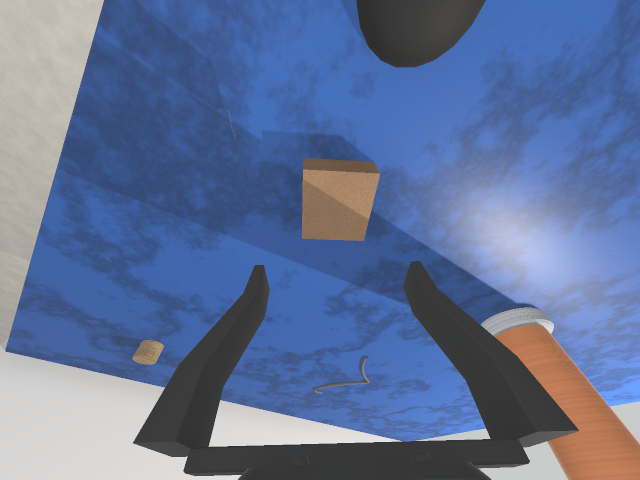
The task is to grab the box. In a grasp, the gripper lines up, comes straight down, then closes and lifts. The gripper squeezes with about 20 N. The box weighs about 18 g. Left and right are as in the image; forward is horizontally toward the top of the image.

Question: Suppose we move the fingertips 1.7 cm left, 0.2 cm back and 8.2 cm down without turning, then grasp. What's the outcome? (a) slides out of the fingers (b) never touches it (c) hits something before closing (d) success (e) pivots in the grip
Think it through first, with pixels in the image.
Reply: Open fingertips: (262, 206) and (357, 204)
Their height above the table: 0.5 cm
Way in: a finger hits the box at (362, 203).
Answer: c
